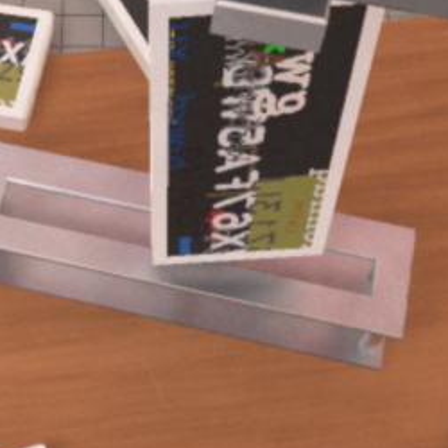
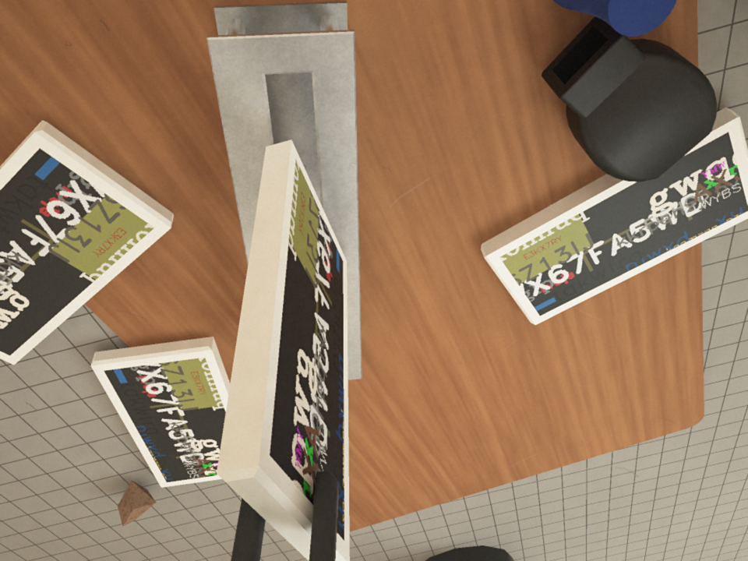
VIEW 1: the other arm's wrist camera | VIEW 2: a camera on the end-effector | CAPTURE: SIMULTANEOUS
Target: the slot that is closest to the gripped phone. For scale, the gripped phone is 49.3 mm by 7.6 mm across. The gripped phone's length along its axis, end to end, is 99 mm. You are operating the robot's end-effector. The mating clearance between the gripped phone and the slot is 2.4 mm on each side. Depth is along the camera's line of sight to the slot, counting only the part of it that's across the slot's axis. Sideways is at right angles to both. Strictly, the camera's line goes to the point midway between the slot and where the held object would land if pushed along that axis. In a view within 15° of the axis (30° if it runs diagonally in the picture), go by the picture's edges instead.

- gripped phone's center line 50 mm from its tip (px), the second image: x=303, y=333
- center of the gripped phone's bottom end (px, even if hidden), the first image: x=235, y=251
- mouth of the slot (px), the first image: x=283, y=256
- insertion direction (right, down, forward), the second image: [-0.12, -0.66, 0.74]
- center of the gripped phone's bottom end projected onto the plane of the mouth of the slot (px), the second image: x=309, y=203
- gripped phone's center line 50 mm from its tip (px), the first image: x=249, y=137
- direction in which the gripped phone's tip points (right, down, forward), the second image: [-0.04, -0.72, 0.69]
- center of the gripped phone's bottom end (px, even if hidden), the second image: x=310, y=206

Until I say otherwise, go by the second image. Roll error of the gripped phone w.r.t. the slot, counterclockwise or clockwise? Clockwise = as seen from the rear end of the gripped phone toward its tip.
counterclockwise

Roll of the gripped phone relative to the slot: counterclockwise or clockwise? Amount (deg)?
counterclockwise, 16.5°
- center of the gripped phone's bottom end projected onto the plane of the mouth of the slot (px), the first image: x=234, y=254
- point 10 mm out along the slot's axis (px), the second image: x=297, y=182
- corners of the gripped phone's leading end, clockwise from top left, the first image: x=156, y=249, x=314, y=239, x=316, y=253, x=157, y=263
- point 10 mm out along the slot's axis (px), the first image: x=289, y=239

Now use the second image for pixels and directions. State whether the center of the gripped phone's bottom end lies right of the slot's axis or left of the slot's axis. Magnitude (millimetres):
right, 3 mm

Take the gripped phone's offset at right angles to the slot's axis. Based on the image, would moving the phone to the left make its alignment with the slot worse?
No

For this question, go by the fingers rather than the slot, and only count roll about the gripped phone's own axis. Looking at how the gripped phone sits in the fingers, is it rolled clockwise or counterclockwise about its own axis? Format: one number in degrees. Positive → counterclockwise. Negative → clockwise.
16.1
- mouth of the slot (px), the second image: x=297, y=164
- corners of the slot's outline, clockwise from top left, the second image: x=264, y=75, x=311, y=73, x=323, y=236, x=284, y=239
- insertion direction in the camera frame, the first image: [0.01, 0.45, 0.89]
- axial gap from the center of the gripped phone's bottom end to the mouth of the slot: 2 mm

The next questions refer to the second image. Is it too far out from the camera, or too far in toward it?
Too far out from the camera, 14 mm.

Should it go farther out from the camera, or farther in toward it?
Farther in toward the camera, 14 mm.

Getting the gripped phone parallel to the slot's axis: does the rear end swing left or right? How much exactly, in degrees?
right, 4.5°

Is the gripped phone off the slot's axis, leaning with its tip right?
yes

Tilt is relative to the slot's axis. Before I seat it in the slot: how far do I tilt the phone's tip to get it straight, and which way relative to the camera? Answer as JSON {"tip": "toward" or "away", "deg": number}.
{"tip": "away", "deg": 4.8}

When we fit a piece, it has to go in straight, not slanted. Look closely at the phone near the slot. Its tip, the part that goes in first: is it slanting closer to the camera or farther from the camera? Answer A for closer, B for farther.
A

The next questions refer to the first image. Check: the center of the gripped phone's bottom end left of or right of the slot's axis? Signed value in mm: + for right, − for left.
-14

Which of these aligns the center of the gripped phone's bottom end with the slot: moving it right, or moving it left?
right

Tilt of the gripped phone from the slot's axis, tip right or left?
right
